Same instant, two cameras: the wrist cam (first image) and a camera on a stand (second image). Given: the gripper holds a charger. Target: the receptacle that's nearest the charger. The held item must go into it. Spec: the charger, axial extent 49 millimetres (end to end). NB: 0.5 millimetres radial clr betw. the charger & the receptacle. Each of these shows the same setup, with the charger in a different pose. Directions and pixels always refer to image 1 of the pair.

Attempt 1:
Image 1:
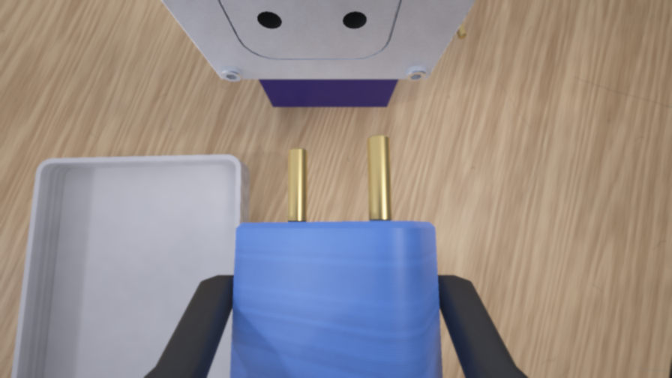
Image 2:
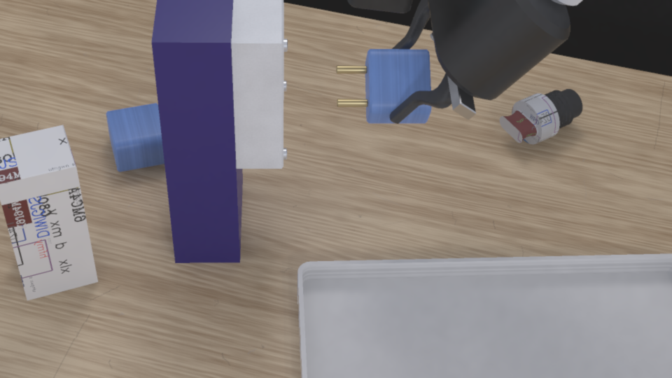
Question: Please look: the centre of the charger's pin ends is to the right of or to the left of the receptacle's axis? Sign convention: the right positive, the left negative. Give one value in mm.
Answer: 5.2
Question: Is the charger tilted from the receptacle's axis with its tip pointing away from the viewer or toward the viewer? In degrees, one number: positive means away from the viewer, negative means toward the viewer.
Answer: 0
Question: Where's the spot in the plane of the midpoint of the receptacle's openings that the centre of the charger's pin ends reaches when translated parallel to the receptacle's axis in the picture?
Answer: (335, 21)
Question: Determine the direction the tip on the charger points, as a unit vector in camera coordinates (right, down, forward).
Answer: [-0.01, -0.99, 0.13]

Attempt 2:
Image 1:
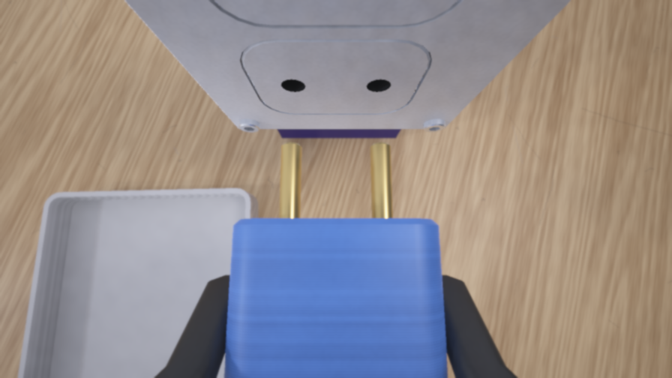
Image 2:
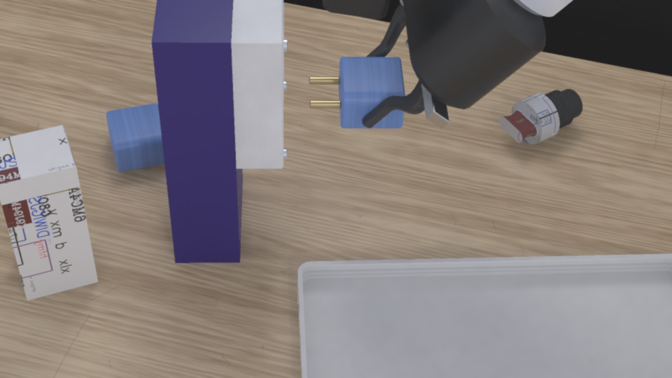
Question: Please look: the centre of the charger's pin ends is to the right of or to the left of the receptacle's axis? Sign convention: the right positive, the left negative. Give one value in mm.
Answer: 0.0
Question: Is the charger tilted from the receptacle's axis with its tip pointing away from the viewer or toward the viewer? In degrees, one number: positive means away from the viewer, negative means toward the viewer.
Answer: 0
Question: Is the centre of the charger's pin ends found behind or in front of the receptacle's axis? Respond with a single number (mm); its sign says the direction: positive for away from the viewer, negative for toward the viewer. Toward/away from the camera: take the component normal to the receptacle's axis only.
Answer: 0.0
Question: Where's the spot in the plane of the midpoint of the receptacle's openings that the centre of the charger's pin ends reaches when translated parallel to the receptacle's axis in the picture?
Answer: (336, 85)
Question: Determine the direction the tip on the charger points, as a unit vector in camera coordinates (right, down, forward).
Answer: [0.00, -0.99, 0.17]

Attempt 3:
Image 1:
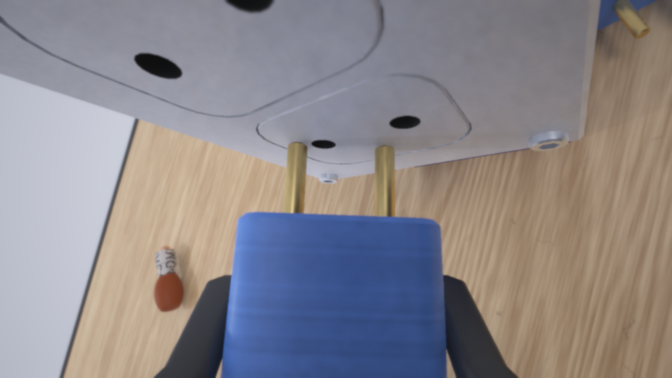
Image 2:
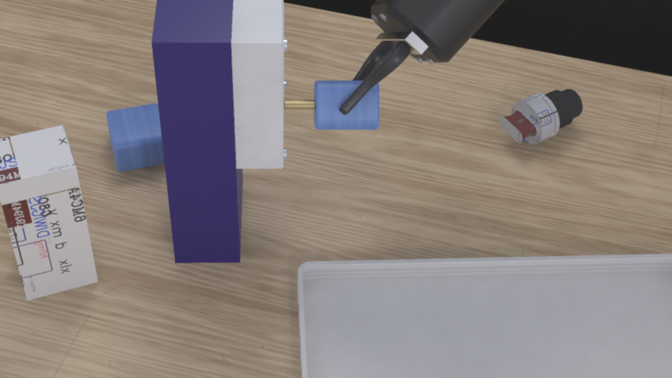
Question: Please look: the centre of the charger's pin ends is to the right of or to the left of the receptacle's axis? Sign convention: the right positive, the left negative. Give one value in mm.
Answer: -3.8
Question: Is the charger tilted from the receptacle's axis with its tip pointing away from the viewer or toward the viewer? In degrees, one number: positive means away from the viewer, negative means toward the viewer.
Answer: 0
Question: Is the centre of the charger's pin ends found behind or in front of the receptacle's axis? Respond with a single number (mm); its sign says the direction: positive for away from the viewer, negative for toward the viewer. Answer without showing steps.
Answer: 6.2
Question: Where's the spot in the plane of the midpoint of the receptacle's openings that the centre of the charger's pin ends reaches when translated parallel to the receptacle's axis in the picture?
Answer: (341, 145)
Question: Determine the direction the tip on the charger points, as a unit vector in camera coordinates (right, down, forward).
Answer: [0.04, -0.98, 0.21]

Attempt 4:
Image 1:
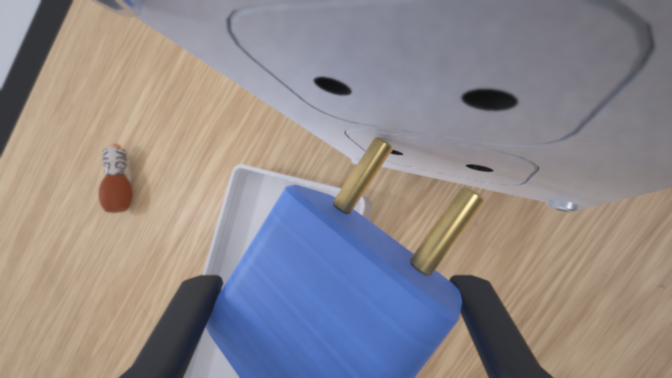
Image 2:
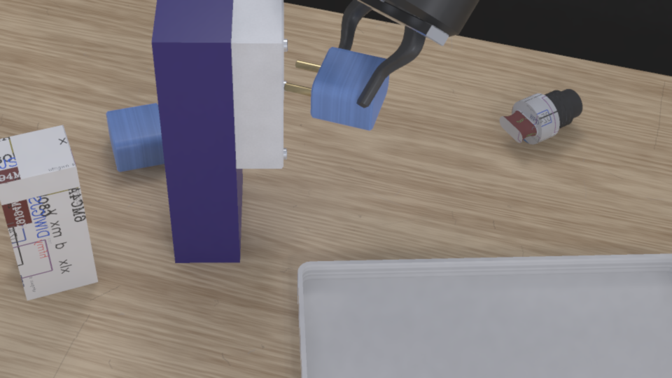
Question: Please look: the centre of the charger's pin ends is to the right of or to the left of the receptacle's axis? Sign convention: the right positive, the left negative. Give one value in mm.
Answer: -1.0
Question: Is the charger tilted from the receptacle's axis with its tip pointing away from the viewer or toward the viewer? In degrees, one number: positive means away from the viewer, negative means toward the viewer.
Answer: -4
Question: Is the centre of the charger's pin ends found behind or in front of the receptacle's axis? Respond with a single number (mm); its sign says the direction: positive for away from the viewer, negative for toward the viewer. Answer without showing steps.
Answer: -11.1
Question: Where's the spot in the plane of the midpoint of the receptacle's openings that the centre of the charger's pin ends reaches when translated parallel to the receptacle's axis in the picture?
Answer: (431, 145)
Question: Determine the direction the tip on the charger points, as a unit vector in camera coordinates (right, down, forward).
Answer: [0.54, -0.84, -0.12]
